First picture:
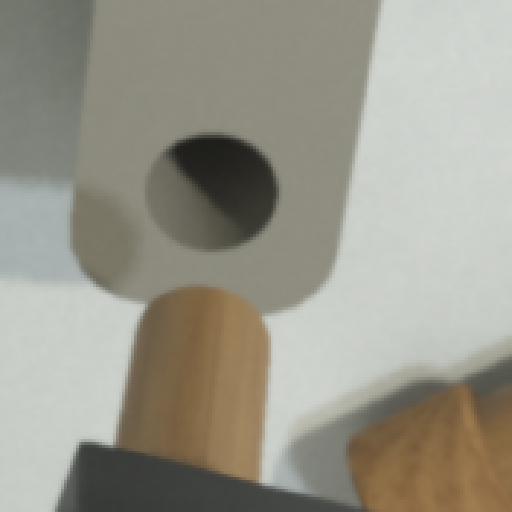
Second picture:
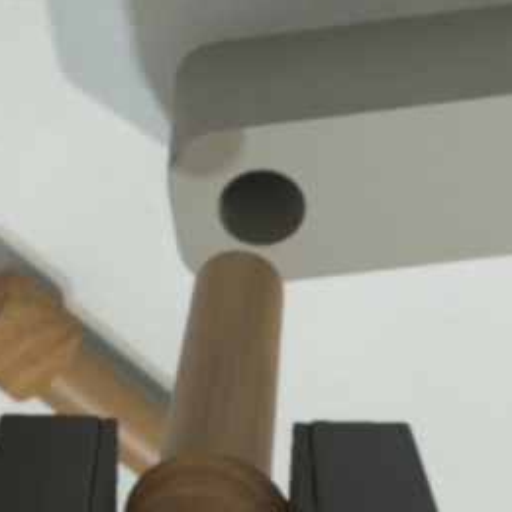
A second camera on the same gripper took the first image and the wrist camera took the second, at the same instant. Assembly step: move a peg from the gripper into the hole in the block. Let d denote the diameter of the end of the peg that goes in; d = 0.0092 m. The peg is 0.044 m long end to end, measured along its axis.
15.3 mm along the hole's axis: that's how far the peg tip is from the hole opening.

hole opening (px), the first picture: (212, 192)
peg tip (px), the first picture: (202, 343)
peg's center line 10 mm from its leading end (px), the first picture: (189, 444)
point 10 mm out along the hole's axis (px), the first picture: (212, 266)
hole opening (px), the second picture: (261, 208)
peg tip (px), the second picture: (238, 291)
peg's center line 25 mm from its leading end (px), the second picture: (216, 458)
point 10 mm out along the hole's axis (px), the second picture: (263, 260)
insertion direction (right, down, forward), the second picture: [0.00, -0.34, 0.94]
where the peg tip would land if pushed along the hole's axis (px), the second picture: (238, 207)
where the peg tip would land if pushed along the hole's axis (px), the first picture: (202, 222)
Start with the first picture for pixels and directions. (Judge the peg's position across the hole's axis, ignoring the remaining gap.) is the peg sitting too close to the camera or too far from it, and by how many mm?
too far from the camera, 2.5 mm
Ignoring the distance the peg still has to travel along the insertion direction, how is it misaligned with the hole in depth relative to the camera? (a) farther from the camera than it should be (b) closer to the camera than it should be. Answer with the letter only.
a
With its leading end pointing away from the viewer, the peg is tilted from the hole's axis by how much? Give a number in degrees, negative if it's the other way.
-3
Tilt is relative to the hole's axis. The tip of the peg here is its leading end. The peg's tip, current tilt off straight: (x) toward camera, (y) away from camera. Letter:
x
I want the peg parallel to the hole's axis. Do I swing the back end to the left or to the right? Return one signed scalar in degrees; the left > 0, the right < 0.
-5
